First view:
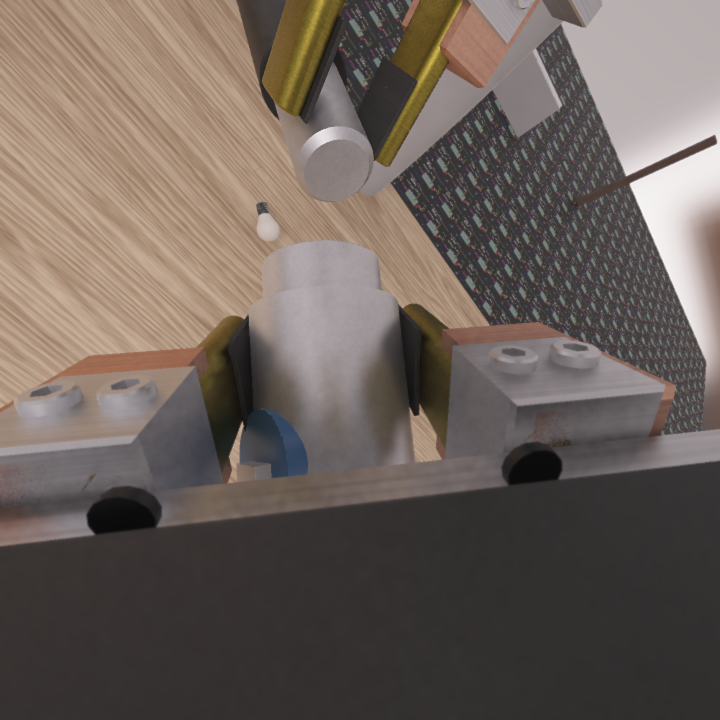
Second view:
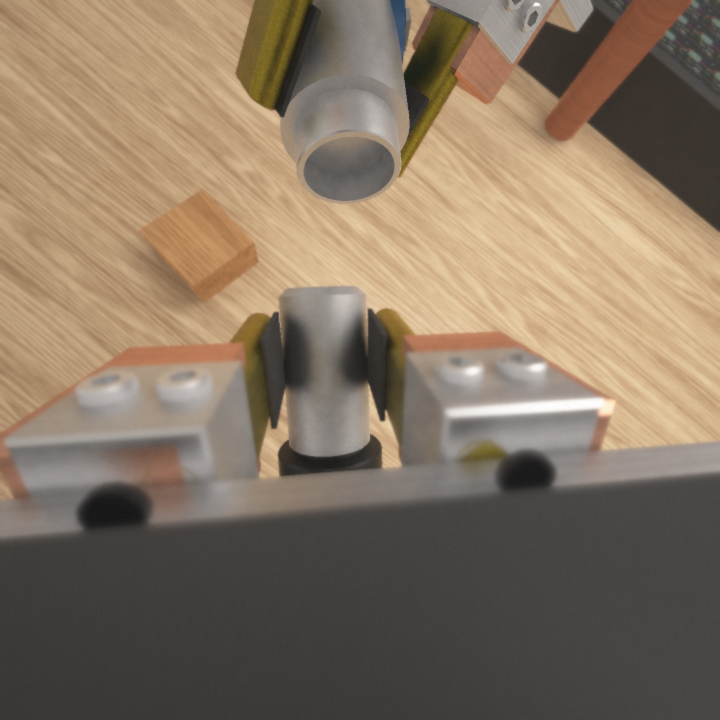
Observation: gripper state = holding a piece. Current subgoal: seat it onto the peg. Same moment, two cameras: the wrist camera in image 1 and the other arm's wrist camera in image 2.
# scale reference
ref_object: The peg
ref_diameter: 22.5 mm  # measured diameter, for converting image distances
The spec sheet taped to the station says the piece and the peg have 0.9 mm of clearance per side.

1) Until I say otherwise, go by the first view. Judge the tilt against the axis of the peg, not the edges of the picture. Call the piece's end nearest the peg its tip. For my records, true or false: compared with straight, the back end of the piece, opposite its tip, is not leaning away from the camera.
False
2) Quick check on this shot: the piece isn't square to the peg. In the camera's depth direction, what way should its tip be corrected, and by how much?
Away from the camera, 14.5°
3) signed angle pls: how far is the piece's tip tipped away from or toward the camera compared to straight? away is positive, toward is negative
-14.5°
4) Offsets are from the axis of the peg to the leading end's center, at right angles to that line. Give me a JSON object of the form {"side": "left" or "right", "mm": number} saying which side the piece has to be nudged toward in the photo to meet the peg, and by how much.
{"side": "right", "mm": 11.4}
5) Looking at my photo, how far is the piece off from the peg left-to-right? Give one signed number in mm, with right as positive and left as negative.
-11.4 mm
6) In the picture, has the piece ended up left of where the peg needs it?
Yes
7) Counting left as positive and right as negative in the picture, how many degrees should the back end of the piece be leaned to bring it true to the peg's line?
-12.2°
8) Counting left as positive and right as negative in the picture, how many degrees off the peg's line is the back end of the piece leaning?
12.2°
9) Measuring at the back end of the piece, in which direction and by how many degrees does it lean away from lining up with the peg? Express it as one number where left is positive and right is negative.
+12.2°
